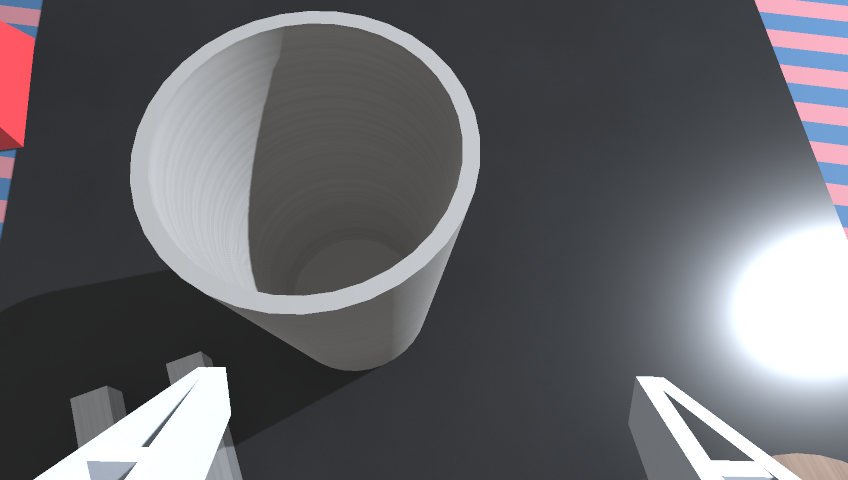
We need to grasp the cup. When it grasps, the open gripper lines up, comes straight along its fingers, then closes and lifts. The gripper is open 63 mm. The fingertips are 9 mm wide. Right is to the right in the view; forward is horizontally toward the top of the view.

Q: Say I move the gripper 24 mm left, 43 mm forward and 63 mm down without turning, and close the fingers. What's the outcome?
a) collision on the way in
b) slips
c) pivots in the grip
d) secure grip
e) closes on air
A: d

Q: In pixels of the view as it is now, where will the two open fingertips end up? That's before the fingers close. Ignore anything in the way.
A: (226, 272) and (456, 277)
